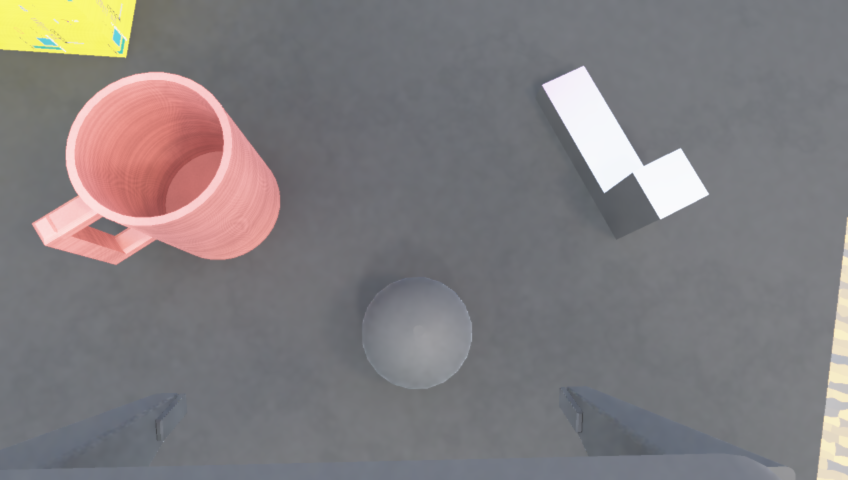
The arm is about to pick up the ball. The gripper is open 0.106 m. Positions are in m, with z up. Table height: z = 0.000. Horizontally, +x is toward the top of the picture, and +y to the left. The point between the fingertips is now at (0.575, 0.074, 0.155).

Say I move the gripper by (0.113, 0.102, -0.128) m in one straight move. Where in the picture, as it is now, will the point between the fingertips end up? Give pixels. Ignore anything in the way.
(207, 165)

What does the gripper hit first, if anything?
The mug

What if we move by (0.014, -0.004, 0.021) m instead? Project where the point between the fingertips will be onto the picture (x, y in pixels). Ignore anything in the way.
(387, 349)

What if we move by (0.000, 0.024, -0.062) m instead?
(323, 382)

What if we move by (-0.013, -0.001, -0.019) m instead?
(380, 436)

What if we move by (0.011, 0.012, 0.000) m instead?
(335, 361)
